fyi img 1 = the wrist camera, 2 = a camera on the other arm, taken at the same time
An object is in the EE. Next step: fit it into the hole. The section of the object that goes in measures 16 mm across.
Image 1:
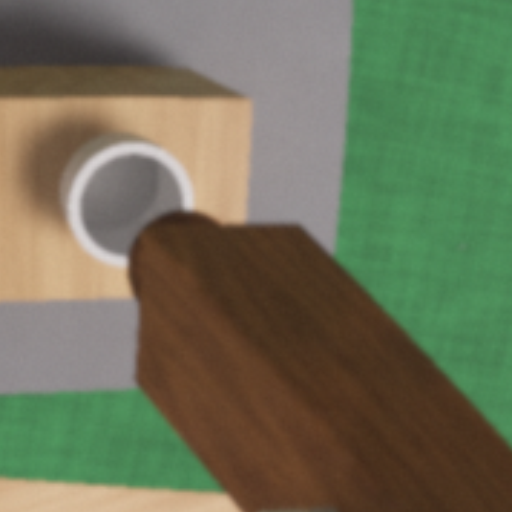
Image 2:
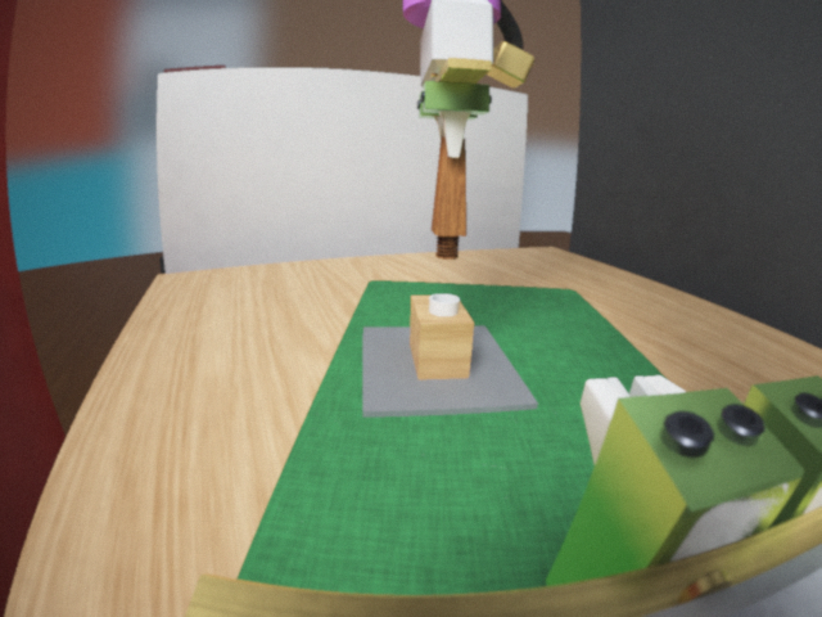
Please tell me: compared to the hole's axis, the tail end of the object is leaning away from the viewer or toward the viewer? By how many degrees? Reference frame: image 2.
Toward, 2 degrees
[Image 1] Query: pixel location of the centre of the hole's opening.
[132, 205]
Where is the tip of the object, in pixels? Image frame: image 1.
[179, 262]
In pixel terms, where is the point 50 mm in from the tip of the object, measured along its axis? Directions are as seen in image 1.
[334, 434]
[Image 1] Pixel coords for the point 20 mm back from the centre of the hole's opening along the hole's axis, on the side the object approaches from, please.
[162, 242]
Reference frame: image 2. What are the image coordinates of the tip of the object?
[446, 257]
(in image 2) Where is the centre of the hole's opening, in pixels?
[444, 298]
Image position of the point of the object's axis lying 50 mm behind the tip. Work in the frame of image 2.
[450, 182]
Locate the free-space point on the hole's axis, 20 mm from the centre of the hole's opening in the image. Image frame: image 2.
[446, 270]
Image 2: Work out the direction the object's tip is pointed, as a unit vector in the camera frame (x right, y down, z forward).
[-0.03, 0.93, 0.37]
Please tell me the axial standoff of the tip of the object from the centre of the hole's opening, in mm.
29.2 mm
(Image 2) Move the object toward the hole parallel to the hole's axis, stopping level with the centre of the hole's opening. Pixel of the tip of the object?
[444, 298]
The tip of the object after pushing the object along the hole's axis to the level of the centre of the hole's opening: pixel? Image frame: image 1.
[131, 206]
